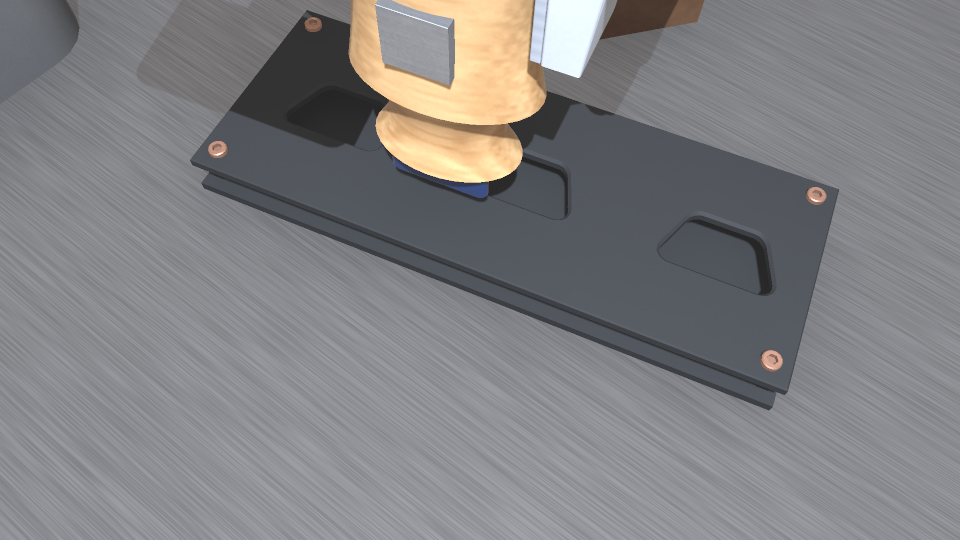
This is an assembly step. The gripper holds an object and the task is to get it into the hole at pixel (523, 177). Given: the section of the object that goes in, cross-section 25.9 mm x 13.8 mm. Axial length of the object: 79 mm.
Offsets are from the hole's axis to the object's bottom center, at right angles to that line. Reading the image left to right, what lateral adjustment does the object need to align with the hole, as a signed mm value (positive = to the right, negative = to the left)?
+19 mm

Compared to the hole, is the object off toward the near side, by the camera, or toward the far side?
Toward the near side, 2 mm.
